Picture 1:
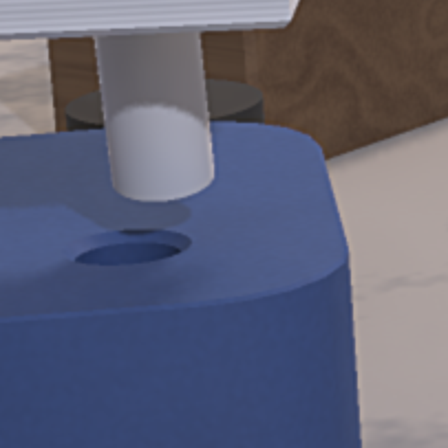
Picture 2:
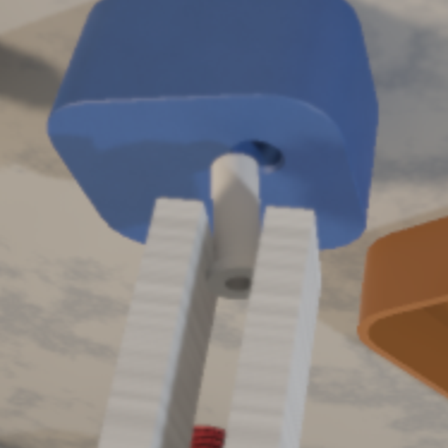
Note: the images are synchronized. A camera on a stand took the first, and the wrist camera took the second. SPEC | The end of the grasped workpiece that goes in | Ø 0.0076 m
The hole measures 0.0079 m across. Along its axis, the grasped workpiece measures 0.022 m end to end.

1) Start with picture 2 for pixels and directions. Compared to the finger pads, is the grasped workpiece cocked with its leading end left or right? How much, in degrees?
left, 12 degrees
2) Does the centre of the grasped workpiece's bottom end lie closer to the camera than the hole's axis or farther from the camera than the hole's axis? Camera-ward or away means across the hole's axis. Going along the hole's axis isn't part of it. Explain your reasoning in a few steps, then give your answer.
Picture 2: leading end at (234, 167), hole at (257, 157)
Picture 1: leading end at (163, 177), hole at (126, 246)
Let g be the gap along the axis, d the offset away from picture 2's camera, and s the offset to the right in picture 2
s ≈ -3.4 mm
In picture 2 it looks 2.5 mm out along the axis: 0.82 g + 0.57 d + 0.01 s = 2.5
In picture 1 it looks 3.1 mm across the axis (right is positive): -0.92 d - 0.38 s = 3.1
Solving: g = 4.5 mm, d = -2.0 mm
Answer: closer
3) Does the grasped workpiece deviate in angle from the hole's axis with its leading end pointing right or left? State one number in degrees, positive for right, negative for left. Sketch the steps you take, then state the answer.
Leading end at (234, 167)
20 mm back along its center line: (239, 273)
If it were straight, that would be at (212, 273)
The difference has a component of 26.1 px right
At about 6.5 px/mm, that's 26.1 / 6.5 = 4.0 mm
Its rear end leans asin(4.0 / 20) = 12° that way, so its leading end points left
Answer: -12
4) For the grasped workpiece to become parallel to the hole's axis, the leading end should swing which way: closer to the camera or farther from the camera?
closer
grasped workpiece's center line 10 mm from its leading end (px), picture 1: (149, 54)
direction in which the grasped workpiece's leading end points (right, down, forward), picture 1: [0.07, 0.87, 0.48]
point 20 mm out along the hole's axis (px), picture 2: (237, 259)
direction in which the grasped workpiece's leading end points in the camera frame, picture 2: [-0.12, -0.83, 0.55]
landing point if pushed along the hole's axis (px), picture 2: (239, 146)
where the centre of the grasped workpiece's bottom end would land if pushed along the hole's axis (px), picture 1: (168, 234)
